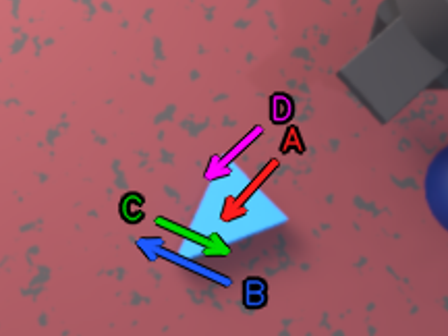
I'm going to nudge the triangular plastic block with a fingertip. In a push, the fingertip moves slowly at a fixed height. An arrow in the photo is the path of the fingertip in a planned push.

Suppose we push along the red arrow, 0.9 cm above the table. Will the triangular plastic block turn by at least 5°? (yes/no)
no
